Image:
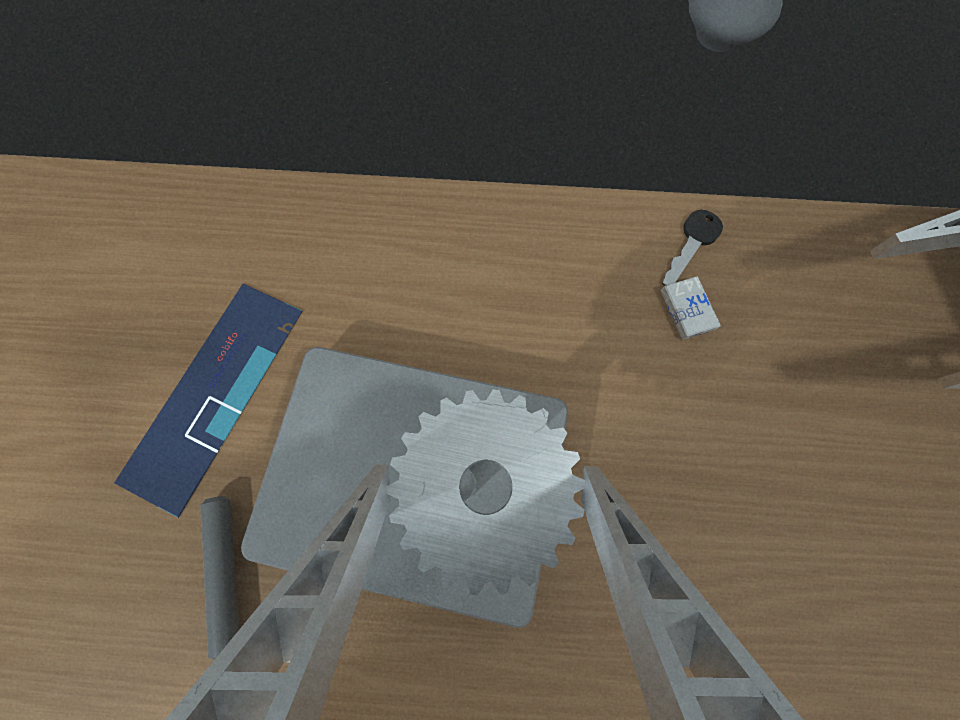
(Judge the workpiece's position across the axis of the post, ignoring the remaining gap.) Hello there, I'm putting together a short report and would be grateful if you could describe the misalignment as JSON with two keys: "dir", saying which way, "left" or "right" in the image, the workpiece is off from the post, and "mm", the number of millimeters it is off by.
{"dir": "right", "mm": 10.7}
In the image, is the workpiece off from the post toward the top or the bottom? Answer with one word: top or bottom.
bottom
